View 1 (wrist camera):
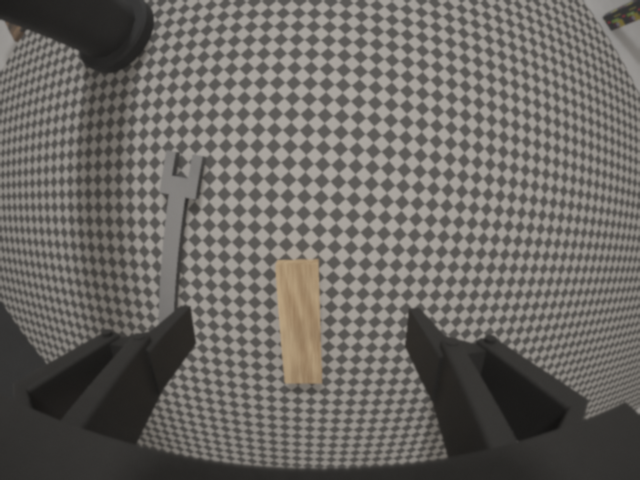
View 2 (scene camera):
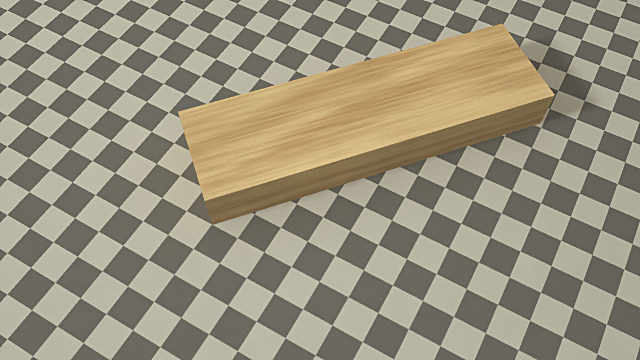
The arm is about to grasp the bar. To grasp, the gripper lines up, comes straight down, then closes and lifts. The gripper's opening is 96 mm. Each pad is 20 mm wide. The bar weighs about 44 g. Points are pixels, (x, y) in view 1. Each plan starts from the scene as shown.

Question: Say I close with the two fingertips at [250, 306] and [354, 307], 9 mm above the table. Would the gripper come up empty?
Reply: No

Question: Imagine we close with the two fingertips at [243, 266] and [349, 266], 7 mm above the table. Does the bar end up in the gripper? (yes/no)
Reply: yes

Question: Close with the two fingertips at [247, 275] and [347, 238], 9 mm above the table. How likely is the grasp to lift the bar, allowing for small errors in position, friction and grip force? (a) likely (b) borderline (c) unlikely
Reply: c

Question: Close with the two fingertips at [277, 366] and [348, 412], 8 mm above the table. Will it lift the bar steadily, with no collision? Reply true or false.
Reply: false

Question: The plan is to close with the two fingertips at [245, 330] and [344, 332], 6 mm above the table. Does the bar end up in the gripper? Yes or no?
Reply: Yes

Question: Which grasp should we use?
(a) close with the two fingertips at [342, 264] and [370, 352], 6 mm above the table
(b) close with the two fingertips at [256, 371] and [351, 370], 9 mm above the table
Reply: (b)
